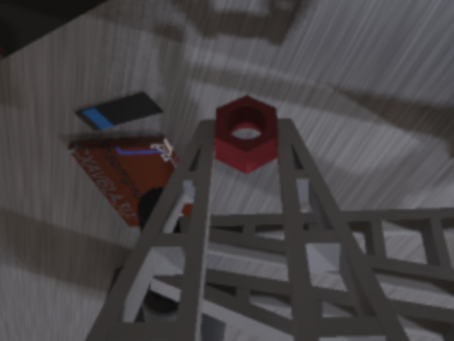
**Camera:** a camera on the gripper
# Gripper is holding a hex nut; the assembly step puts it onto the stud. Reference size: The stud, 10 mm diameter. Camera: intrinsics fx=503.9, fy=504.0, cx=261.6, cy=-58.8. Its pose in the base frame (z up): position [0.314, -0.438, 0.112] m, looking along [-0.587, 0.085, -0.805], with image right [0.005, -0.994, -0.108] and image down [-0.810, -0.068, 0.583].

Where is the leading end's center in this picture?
[246, 144]
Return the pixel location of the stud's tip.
[157, 204]
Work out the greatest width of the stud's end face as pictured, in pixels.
42
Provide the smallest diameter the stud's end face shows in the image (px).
35
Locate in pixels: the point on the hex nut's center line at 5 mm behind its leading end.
[246, 131]
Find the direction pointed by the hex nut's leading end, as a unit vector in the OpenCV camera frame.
[-0.02, 0.87, 0.49]
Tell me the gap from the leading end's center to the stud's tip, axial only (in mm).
2.4
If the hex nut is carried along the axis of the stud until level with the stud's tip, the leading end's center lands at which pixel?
[246, 150]
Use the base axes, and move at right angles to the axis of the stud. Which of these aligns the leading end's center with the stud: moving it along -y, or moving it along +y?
+y
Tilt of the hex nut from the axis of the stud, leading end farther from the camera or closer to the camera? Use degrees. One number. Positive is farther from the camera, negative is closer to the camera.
0
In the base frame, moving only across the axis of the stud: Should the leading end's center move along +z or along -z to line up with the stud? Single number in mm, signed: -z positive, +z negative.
-17.6
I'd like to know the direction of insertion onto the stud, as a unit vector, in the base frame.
[-0.99, 0.00, 0.11]
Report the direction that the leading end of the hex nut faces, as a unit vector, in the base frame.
[-0.99, 0.01, 0.12]
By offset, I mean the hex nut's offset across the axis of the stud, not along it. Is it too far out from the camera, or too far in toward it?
Too far out from the camera, 12.1 mm.
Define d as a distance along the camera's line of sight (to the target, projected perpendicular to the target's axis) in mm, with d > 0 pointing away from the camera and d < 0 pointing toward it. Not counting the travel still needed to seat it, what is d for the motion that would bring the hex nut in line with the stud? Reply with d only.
-12.1
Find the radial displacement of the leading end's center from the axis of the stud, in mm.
26.2
